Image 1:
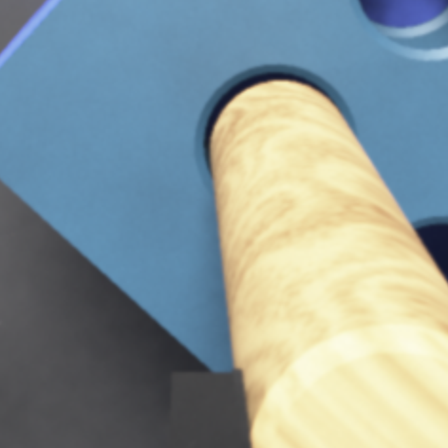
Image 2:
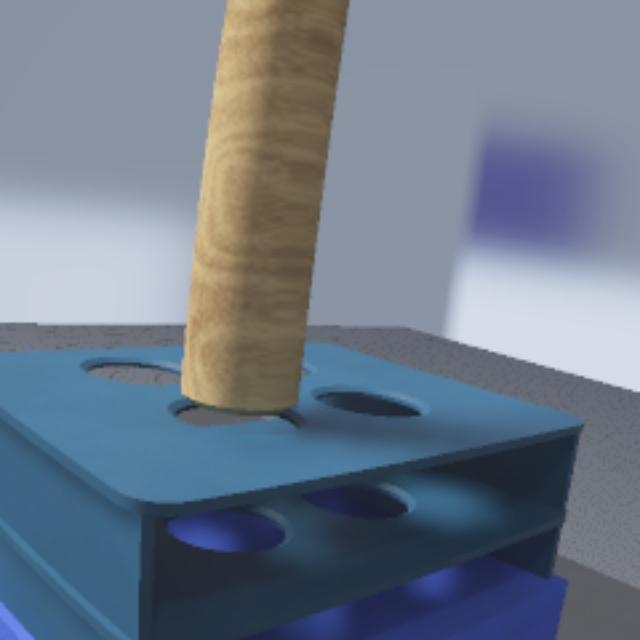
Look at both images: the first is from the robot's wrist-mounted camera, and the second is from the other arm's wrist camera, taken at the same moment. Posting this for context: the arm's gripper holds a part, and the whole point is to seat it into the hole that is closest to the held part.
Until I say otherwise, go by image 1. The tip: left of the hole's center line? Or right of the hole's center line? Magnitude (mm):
0.6 mm right

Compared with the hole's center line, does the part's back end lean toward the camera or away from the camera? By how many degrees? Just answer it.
0°
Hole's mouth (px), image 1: [276, 146]
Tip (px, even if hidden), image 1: [280, 149]
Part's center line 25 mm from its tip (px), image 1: [291, 182]
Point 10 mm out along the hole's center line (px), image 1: [280, 158]
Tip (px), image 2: [238, 402]
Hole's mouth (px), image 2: [237, 414]
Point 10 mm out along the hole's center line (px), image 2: [241, 376]
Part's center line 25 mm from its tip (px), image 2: [248, 304]
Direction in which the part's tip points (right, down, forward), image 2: [-0.13, 0.98, 0.13]
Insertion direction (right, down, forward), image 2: [-0.14, 0.98, 0.13]
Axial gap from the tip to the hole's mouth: 3.1 mm
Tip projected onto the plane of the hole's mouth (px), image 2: [237, 413]
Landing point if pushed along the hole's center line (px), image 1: [279, 146]

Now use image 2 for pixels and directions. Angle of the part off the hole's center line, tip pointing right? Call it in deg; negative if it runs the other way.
0

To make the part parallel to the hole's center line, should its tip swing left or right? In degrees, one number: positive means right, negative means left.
0
